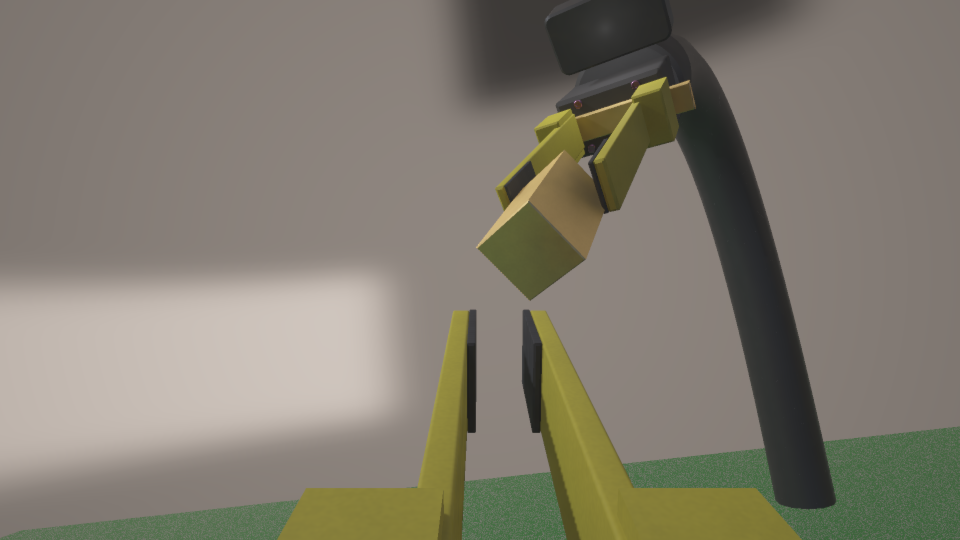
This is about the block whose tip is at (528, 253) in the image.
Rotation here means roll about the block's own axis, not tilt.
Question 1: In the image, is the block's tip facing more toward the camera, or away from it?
toward

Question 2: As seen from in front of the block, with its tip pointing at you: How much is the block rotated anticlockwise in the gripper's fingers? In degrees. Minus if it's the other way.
26

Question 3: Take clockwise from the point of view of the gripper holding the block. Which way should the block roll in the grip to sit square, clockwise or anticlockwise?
anticlockwise

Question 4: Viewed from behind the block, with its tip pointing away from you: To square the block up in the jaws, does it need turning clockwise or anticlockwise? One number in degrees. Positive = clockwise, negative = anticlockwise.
-26
